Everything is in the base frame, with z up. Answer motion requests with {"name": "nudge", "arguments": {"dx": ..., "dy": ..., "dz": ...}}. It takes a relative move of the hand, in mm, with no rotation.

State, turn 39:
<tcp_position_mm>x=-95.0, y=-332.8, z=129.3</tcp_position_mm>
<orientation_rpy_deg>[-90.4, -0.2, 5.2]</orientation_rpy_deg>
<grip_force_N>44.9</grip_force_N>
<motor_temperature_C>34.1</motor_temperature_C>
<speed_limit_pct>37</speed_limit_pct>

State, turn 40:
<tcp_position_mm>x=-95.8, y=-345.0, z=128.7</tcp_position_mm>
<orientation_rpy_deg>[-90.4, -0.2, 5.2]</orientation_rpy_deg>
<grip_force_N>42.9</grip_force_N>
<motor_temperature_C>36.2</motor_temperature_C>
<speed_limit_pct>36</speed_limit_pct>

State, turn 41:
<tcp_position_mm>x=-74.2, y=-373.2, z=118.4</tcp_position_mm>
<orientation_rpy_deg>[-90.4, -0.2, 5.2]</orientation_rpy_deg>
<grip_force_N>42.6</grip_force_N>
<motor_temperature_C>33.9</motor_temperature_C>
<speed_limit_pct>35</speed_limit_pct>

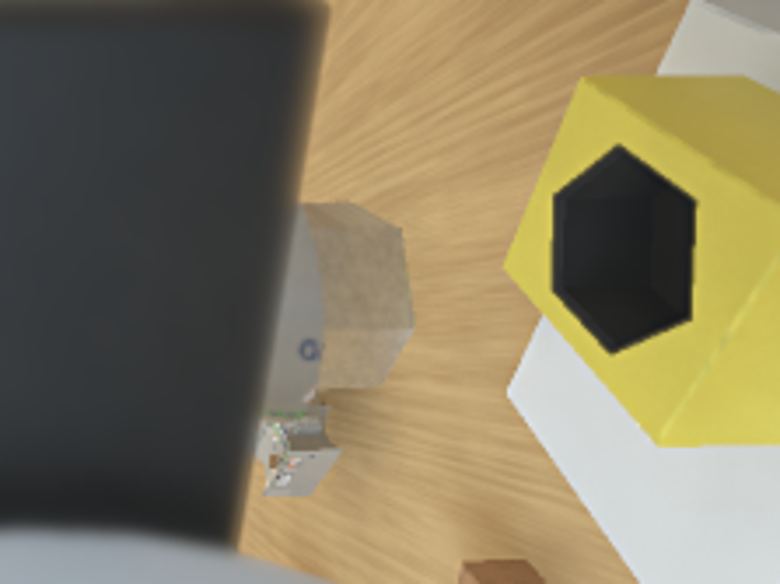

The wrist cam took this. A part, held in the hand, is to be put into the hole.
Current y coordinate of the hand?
-373.2
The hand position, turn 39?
x=-95.0, y=-332.8, z=129.3
